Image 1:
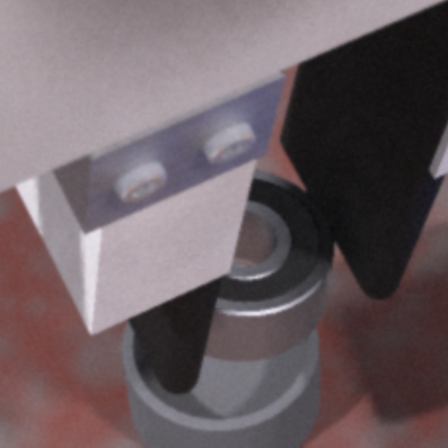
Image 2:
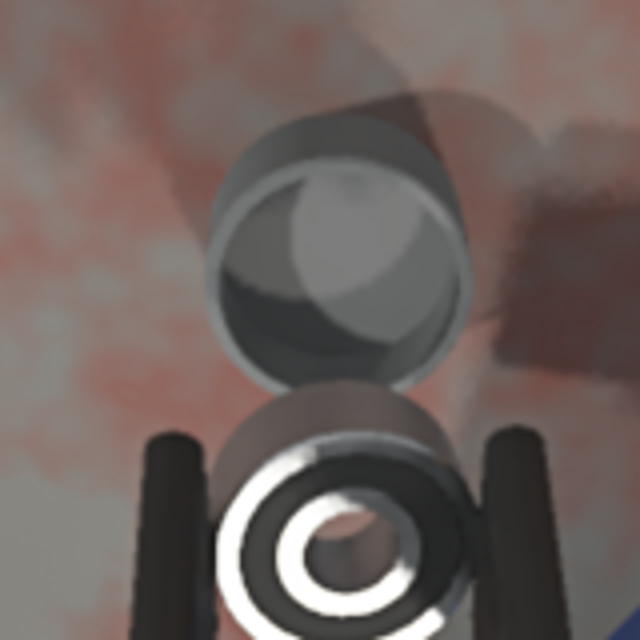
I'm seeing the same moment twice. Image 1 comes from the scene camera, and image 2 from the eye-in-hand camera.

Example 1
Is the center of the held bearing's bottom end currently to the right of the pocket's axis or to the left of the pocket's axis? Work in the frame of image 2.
left
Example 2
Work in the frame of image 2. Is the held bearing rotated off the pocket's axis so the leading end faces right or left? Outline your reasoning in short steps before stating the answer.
Leading end at (334, 496)
10 mm back along its center line: (352, 561)
If it were straight, that would be at (336, 562)
The difference has a component of 16.3 px right
At about 13.11 px/mm, that's 16.3 / 13.11 = 1.2 mm
Its back end leans asin(1.2 / 10) = 7° that way, so its leading end points left
So: left
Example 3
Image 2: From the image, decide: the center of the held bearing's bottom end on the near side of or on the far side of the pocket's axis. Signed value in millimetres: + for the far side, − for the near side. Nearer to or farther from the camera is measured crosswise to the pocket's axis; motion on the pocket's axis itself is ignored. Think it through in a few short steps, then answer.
Image 2: leading end at (334, 496), pocket at (338, 289)
Image 1: leading end at (236, 286), pocket at (220, 342)
Let g be the gap along the axis, d the offset away from image 2's camera, and s the offset to the right in image 2
s ≈ -0.9 mm
In image 2 it looks 16.5 mm out along the axis: 0.4 g + 0.92 d + 0.01 s = 16.5
In image 1 it looks 6.2 mm out along the axis: 0.54 g - 0.77 d + 0.35 s = 6.2
Solving: g = 23.2 mm, d = 7.8 mm
So: +7.8
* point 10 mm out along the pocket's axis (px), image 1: (216, 297)
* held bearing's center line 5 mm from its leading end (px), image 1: (239, 259)
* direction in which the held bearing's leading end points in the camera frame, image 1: [-0.07, 0.71, 0.70]
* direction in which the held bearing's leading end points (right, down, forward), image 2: [-0.14, -0.53, 0.84]
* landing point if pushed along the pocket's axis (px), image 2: (330, 369)
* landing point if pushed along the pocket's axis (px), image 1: (244, 393)
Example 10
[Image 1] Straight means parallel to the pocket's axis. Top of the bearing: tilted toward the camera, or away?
Away
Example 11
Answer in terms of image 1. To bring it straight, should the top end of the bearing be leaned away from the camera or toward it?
Lean it 3 degrees toward the camera.
